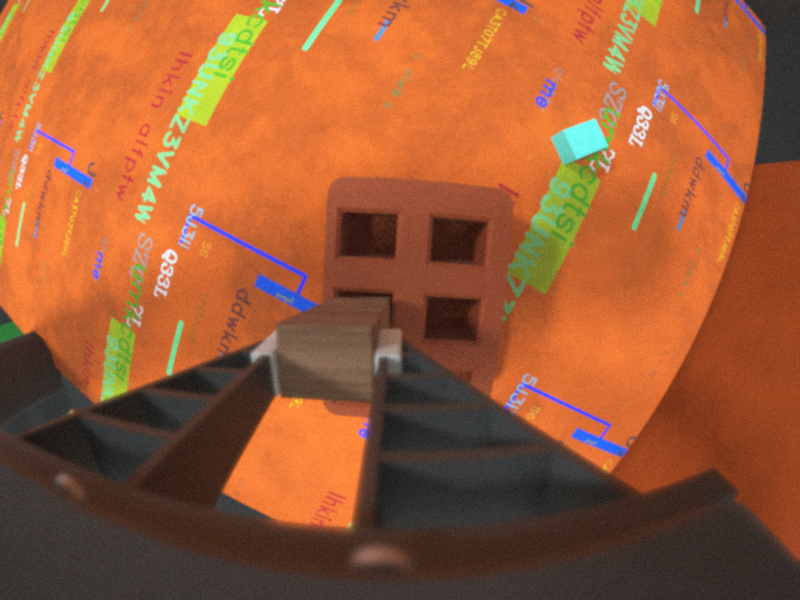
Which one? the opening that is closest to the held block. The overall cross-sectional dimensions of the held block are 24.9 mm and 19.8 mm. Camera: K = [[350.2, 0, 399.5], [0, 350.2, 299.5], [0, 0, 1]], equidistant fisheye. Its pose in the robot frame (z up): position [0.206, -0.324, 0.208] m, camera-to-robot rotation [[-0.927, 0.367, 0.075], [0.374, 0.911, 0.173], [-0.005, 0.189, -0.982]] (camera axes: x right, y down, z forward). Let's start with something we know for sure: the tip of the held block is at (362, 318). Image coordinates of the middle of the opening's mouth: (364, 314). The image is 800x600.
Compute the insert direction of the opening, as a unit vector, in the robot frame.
[0.00, 0.00, -1.00]

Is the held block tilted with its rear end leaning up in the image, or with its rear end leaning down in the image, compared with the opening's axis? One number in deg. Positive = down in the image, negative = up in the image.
-5

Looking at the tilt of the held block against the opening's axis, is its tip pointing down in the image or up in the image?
down

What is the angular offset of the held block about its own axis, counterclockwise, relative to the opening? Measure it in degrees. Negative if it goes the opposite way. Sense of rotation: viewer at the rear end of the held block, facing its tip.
4

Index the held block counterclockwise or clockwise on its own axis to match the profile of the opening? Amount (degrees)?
clockwise, 4°

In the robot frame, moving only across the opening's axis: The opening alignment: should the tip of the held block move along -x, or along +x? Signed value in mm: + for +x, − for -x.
-0.4

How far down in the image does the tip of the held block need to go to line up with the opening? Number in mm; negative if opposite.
-0.4

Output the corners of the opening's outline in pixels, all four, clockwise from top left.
(337, 291), (392, 294), (390, 337), (336, 333)

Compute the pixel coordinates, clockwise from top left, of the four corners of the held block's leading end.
(336, 298), (388, 298), (388, 338), (337, 338)

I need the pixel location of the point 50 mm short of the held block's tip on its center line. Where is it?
(342, 342)

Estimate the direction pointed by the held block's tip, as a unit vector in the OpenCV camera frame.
[0.02, -0.10, 0.99]

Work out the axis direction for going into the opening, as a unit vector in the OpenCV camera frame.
[0.01, -0.19, 0.98]

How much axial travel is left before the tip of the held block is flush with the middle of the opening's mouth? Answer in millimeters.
Unclear from nearly end-on: roughly 0 to 11 mm. A look from the side would help.

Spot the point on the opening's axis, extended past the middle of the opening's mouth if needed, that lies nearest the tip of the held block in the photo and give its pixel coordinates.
(362, 317)

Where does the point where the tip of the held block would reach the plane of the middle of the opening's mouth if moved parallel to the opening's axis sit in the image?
(363, 315)
